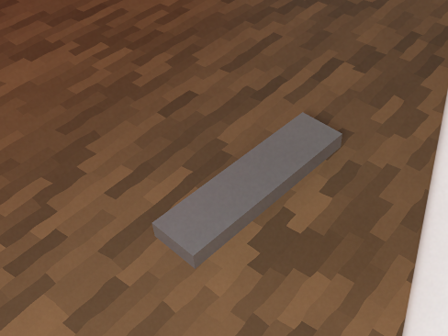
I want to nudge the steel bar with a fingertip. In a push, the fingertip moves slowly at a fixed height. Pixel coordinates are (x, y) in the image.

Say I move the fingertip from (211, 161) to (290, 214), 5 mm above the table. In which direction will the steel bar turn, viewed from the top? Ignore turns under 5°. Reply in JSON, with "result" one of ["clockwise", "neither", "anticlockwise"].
{"result": "anticlockwise"}
